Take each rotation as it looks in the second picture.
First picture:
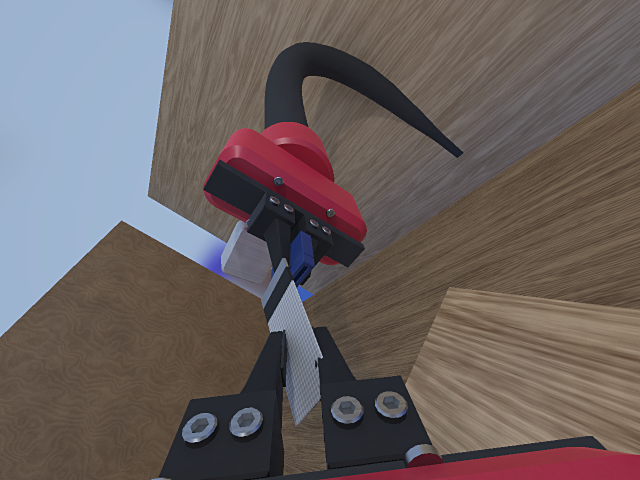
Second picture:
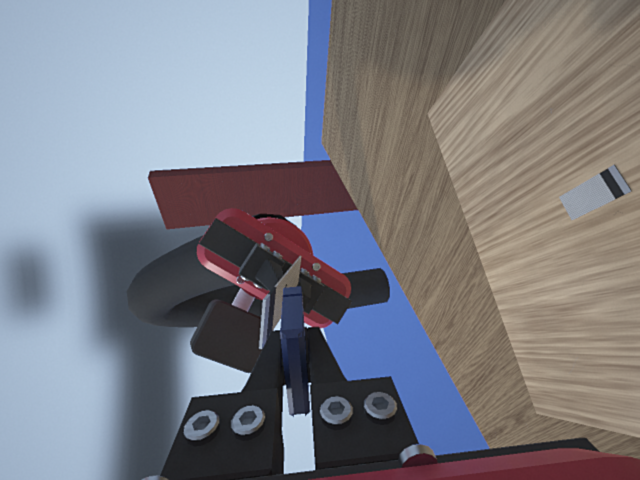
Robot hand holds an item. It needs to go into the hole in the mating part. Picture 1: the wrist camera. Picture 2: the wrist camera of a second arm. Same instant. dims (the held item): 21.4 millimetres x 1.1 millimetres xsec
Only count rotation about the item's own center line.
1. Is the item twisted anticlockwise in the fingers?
yes
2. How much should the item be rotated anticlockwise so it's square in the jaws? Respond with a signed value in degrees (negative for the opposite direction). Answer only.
-29
